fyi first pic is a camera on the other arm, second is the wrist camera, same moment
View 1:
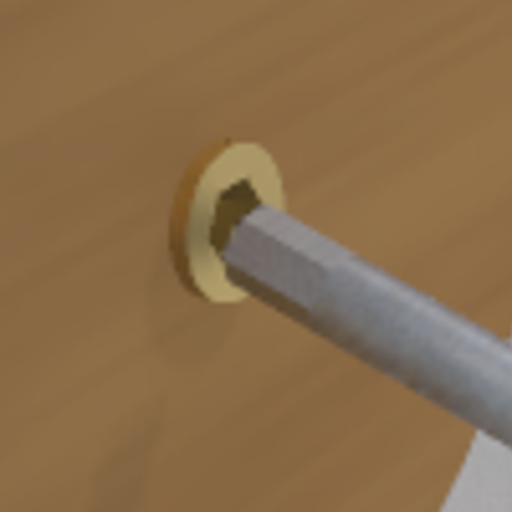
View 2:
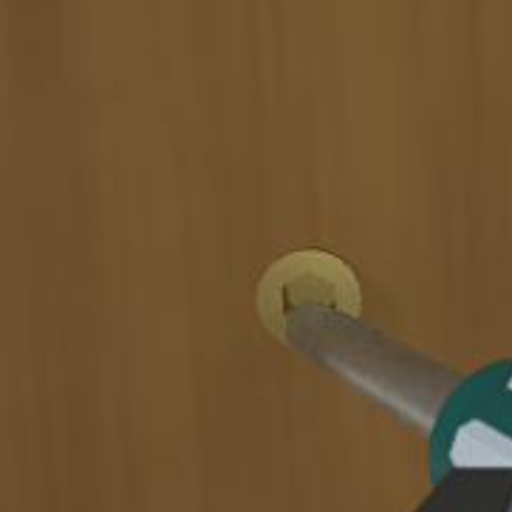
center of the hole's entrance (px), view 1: (236, 223)
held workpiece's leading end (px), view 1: (242, 239)
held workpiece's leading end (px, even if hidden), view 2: (308, 325)
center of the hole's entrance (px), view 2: (309, 299)
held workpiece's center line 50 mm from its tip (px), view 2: (449, 407)
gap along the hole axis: 2.9 mm
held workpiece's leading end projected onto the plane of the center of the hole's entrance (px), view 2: (309, 320)
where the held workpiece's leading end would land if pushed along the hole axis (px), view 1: (216, 234)
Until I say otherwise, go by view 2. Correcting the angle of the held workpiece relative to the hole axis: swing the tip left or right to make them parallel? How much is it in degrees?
right, 20.4°
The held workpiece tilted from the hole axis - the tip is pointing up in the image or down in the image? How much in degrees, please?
down, 1.1°
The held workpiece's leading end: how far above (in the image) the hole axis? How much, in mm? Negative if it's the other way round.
-3.0
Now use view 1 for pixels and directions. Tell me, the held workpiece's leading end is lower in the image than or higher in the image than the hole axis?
lower
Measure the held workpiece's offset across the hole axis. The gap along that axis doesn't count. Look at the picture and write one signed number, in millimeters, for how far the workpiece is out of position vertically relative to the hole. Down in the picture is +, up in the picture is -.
+1.3 mm
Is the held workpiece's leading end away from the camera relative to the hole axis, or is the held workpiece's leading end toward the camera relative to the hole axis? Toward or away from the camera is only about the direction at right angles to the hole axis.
toward
